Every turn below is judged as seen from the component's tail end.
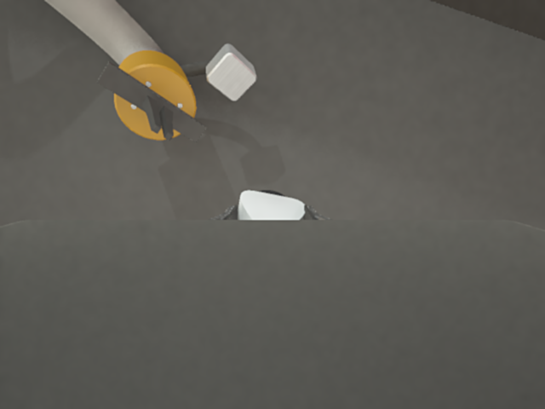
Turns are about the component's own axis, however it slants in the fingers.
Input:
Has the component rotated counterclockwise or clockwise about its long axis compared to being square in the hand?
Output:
Clockwise
